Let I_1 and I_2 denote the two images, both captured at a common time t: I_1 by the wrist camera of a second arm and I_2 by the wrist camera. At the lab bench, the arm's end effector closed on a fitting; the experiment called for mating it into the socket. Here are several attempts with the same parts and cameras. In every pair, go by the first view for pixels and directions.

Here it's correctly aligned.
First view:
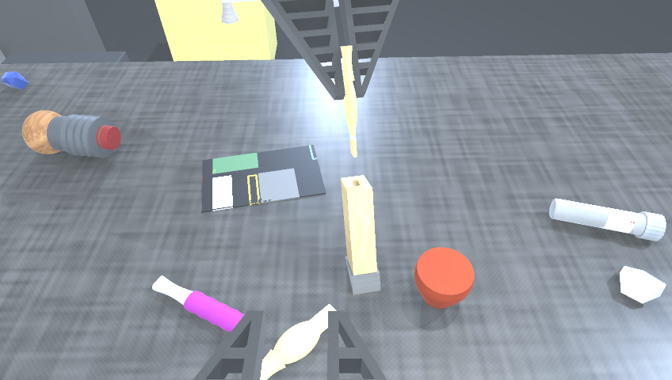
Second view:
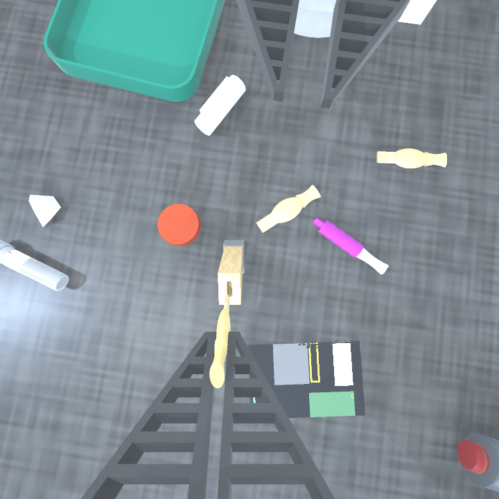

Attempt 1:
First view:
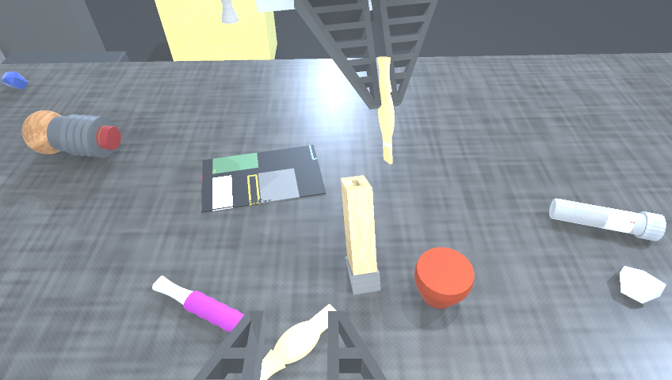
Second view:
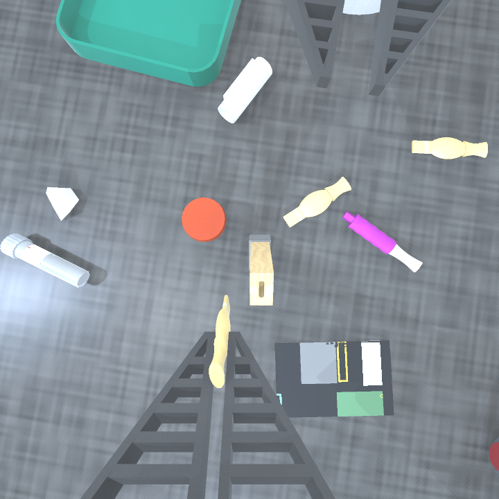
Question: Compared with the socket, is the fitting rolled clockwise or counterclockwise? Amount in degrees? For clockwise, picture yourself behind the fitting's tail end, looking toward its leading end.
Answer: Counterclockwise, 8°

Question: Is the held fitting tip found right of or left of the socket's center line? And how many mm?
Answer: Right, 18.3 mm

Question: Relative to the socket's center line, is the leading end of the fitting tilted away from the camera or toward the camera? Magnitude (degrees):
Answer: Away, 3°

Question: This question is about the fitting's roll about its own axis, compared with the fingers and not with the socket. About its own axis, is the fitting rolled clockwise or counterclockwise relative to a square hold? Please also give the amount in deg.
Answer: Counterclockwise, 8°

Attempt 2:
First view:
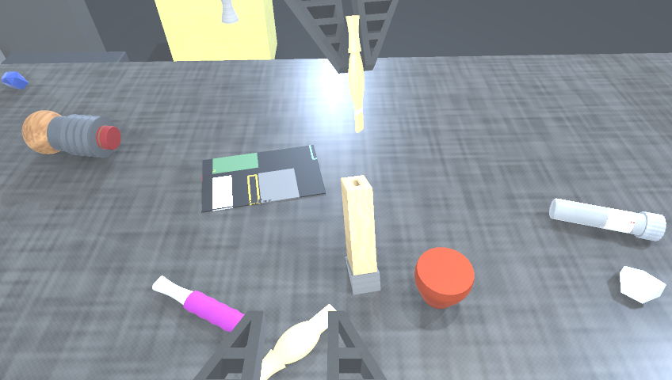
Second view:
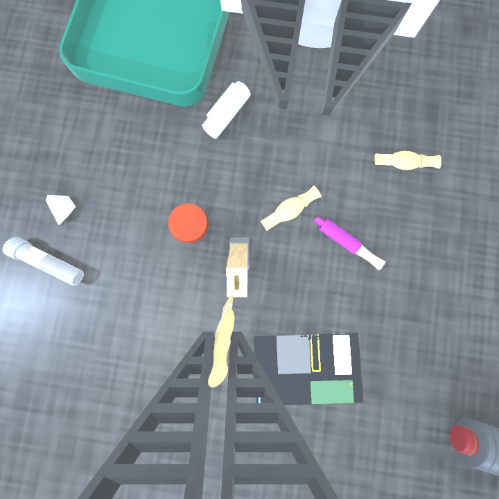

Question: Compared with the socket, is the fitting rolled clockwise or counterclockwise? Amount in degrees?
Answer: Clockwise, 28°

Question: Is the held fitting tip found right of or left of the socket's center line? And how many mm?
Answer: Right, 4.0 mm

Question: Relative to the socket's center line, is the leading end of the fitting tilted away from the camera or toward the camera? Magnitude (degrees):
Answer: 0°

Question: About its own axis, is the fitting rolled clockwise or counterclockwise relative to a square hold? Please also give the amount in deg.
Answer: Clockwise, 28°

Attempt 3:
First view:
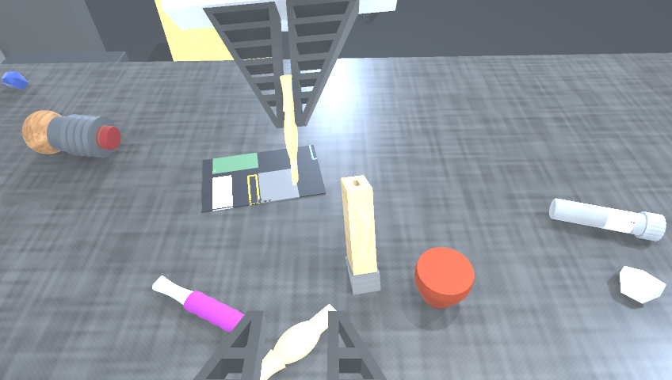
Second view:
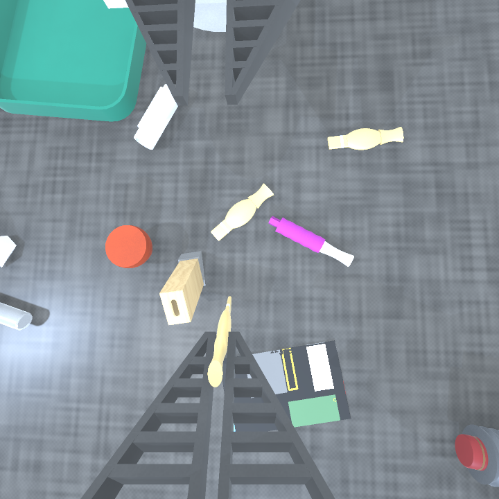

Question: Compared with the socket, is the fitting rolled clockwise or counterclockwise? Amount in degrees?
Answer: Clockwise, 12°

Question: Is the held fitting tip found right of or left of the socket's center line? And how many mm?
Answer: Left, 32.5 mm

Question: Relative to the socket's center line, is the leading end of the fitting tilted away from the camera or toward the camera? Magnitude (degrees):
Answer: Away, 2°

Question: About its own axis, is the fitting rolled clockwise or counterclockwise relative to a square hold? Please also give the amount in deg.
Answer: Clockwise, 3°

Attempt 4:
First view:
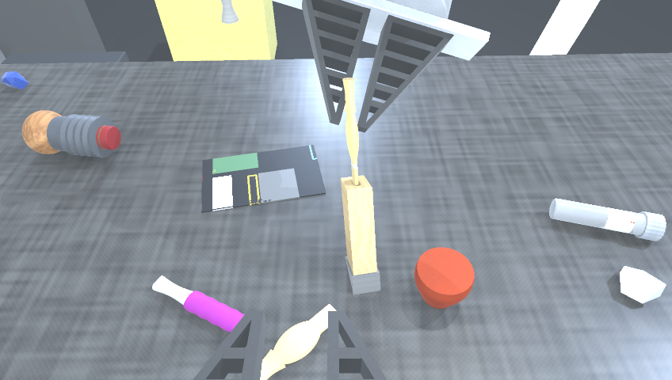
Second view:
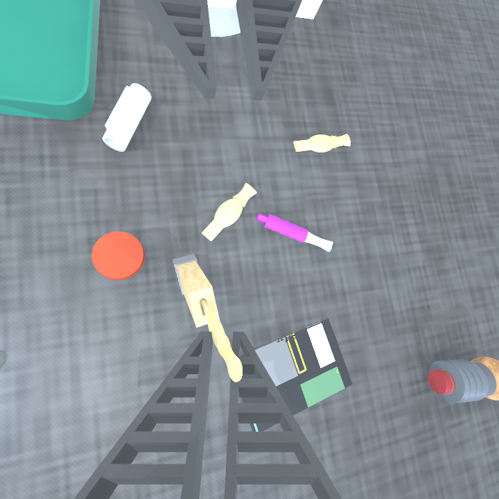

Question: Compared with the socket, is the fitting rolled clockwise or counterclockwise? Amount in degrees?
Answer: 0°

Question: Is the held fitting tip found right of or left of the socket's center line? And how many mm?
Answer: Left, 0.2 mm

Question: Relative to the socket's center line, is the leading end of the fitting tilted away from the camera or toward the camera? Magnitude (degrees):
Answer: 0°

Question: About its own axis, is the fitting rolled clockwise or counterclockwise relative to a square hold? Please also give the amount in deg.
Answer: Counterclockwise, 10°

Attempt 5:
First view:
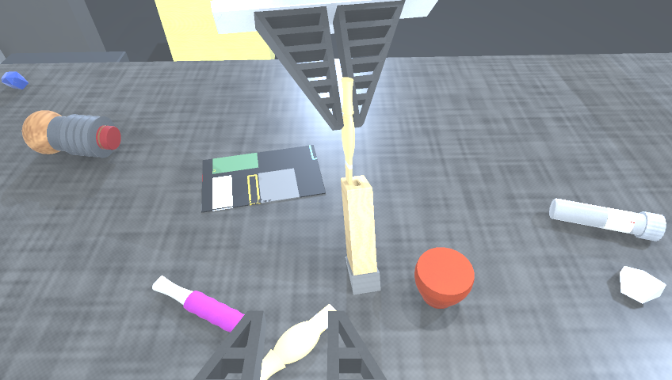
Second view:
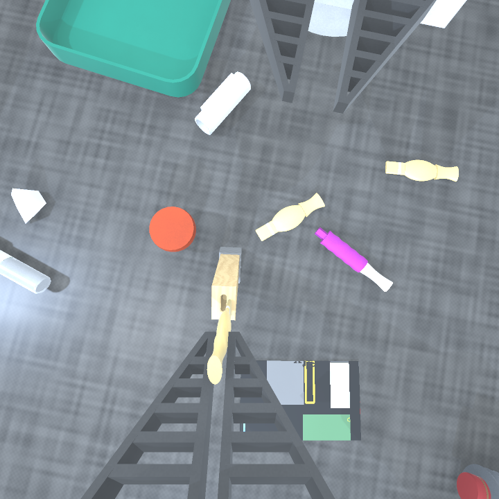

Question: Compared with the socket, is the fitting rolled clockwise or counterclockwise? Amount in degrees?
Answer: Counterclockwise, 3°

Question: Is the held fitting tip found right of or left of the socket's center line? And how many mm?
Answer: Left, 3.8 mm

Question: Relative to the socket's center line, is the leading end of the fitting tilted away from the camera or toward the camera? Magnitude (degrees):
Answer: Away, 5°

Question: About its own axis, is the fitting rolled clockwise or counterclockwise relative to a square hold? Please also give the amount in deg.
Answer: 0°
